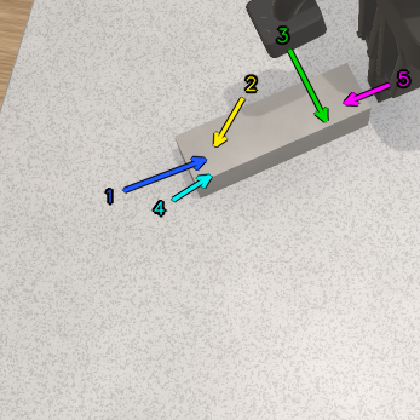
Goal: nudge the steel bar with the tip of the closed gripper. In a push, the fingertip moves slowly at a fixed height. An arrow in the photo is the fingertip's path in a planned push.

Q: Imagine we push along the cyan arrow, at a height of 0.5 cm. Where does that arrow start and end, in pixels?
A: From (173, 199) to (209, 177)

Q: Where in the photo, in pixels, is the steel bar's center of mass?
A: (273, 130)

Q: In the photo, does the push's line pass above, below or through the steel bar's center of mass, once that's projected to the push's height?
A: Through it

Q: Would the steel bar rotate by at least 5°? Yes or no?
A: No
